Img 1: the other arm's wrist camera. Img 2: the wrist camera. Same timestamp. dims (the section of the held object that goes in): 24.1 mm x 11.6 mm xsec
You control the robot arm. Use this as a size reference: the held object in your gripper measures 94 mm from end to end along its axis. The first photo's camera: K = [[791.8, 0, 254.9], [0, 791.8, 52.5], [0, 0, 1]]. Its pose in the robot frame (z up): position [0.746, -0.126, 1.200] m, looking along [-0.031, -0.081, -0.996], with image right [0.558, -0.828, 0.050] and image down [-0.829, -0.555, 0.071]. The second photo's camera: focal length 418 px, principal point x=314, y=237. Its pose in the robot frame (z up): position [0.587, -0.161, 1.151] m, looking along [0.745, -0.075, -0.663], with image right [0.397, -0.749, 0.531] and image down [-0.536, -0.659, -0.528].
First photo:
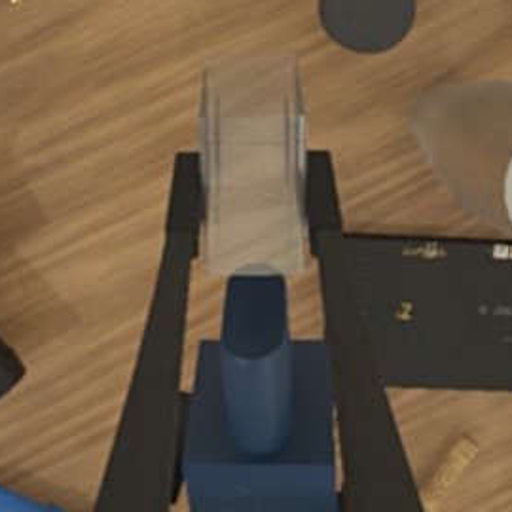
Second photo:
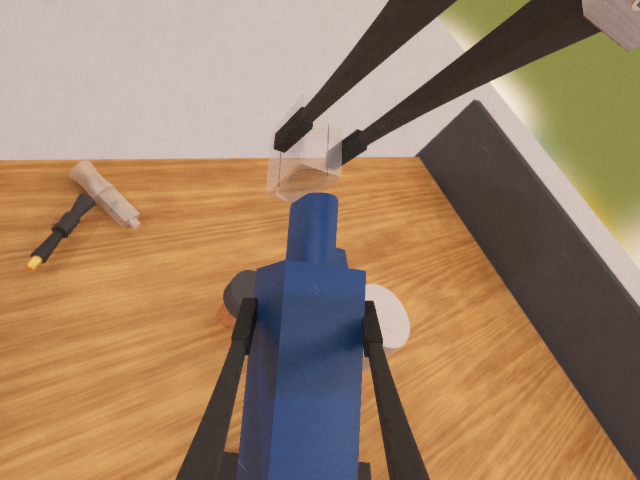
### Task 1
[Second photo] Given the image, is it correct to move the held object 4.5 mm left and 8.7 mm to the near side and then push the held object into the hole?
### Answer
No. That move goes the wrong way. Tilt the held object's tail end 10° to the near side, pivoting on its tip. Turn it 4° clockwise, as seen from its tail end. Shift the held object 4.5 mm left and 8.7 mm to the far side. Then guide it straight in.
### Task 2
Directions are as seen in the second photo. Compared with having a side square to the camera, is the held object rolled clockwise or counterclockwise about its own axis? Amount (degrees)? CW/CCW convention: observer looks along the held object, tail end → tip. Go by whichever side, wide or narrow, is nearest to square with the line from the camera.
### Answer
Clockwise, 24°
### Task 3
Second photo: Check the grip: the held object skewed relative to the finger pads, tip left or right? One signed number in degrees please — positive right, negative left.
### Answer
+3
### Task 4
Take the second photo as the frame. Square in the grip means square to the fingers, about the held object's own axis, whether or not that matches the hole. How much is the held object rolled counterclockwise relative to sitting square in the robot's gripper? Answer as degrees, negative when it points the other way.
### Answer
-25
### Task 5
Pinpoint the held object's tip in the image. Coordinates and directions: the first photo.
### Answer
x=254, y=308
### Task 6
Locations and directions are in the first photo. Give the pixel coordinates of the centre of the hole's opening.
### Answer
x=253, y=229
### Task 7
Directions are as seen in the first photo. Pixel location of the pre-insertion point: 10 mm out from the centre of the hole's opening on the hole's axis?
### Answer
x=254, y=274
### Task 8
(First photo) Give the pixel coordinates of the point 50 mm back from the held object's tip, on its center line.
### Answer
x=269, y=479
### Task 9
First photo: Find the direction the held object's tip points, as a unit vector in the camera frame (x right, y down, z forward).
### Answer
[-0.06, -0.88, -0.48]
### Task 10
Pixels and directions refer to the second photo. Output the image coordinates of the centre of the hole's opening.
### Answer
x=301, y=187
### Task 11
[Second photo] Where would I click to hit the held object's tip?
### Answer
x=313, y=201
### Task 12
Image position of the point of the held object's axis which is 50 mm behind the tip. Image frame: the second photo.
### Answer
x=303, y=348
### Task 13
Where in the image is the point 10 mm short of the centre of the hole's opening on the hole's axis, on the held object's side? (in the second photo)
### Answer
x=300, y=211
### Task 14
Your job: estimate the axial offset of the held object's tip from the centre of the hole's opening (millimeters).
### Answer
10.3 mm
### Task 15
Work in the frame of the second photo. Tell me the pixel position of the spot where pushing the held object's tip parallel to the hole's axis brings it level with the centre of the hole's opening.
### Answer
x=314, y=176
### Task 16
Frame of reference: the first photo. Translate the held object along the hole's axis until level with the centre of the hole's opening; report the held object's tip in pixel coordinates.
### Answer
x=253, y=258
